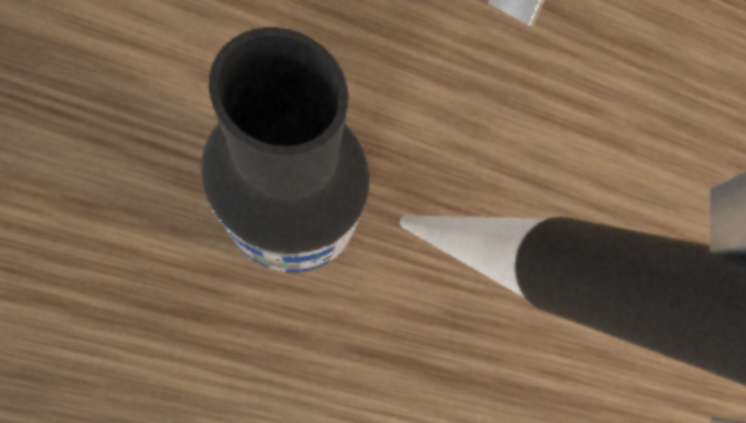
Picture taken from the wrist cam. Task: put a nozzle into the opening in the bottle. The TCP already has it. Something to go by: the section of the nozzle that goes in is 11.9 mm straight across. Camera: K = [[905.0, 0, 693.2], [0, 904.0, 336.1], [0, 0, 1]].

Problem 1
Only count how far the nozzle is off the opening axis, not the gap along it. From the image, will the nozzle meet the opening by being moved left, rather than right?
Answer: Yes
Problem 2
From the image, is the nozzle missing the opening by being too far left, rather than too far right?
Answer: No
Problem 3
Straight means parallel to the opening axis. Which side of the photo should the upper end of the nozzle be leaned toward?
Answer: The left.
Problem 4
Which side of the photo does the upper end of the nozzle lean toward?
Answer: The right.
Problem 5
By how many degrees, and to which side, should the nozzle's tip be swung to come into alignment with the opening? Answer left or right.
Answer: 15 degrees, right
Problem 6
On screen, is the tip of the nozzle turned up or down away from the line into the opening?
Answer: up
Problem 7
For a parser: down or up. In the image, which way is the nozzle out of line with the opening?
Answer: down
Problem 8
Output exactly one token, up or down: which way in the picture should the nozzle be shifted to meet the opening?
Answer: up
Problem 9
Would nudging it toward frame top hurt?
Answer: No
